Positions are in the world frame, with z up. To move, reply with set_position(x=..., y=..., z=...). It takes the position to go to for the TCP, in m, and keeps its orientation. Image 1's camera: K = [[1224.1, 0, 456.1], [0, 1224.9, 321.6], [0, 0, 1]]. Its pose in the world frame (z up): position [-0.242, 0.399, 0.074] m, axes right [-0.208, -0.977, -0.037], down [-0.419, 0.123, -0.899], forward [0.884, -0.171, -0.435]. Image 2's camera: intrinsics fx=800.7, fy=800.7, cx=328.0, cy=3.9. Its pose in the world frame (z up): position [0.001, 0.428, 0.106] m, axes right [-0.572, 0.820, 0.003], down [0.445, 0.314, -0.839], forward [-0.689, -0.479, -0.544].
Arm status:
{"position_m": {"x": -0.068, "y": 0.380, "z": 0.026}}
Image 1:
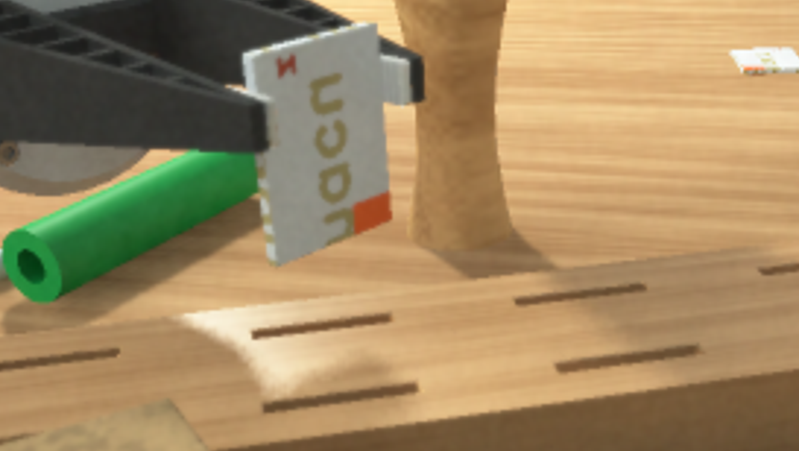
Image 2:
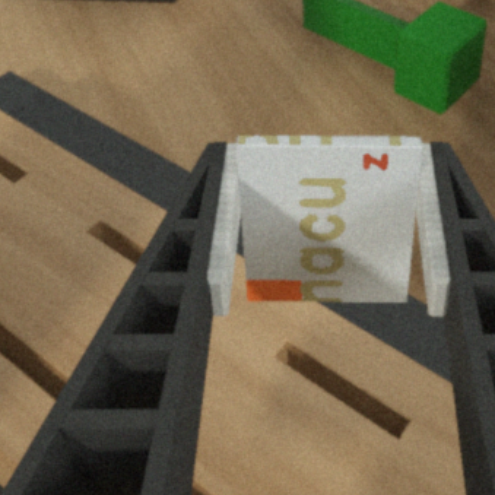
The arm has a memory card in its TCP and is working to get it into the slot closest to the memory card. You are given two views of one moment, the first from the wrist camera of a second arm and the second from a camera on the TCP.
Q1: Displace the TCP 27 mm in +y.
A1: set_position(x=-0.068, y=0.407, z=0.026)
